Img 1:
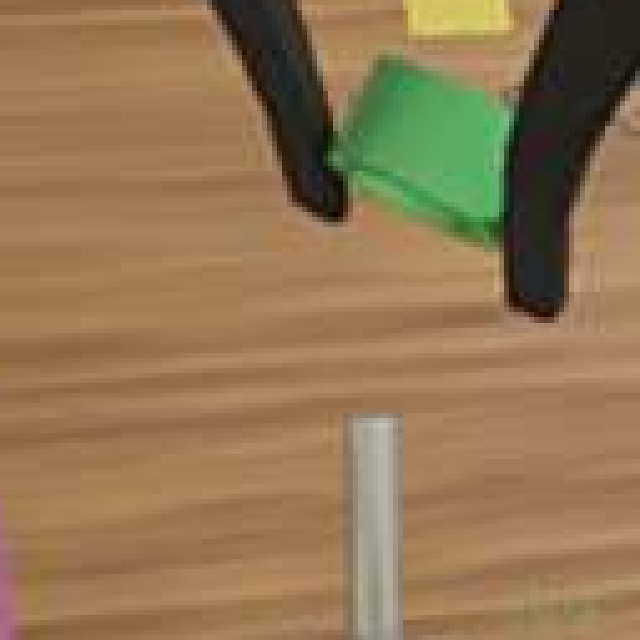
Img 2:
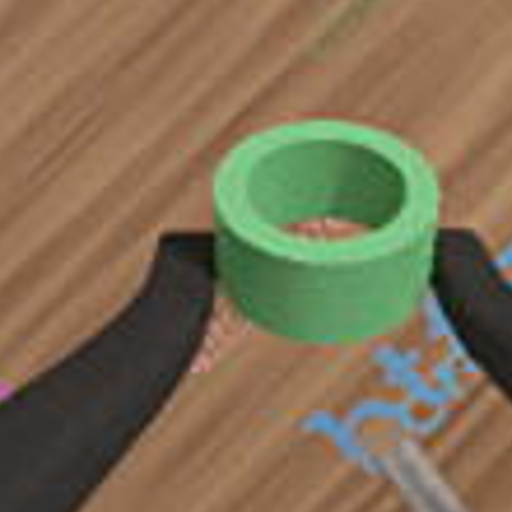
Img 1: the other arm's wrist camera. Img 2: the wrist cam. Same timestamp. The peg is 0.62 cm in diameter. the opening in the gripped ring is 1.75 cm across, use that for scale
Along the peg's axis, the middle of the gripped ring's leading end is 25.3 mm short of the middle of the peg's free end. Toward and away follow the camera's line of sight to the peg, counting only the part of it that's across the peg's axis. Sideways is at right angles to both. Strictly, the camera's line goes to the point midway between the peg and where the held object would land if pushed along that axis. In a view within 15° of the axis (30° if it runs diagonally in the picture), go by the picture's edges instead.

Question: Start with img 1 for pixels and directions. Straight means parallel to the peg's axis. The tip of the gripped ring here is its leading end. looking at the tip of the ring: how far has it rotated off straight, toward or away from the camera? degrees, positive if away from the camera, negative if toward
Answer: +11.2°
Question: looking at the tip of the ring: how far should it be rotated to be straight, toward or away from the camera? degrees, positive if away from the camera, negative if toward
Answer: -11.2°
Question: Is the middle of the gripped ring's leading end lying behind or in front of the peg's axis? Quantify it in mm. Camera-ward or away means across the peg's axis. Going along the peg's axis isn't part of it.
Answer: 2.5 mm behind
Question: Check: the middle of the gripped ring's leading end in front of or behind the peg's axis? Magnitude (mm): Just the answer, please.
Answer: 2.5 mm behind
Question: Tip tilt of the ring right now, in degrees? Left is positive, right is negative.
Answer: +26.9°
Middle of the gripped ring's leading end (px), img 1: (420, 208)
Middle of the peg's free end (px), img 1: (372, 422)
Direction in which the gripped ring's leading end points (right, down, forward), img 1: [-0.44, 0.88, 0.16]
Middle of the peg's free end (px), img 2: (383, 437)
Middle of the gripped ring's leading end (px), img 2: (323, 268)
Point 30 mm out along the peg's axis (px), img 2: (266, 281)
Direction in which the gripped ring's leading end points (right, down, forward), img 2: [-0.03, 0.78, 0.63]
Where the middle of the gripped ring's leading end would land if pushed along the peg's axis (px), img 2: (414, 399)
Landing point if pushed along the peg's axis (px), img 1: (422, 424)
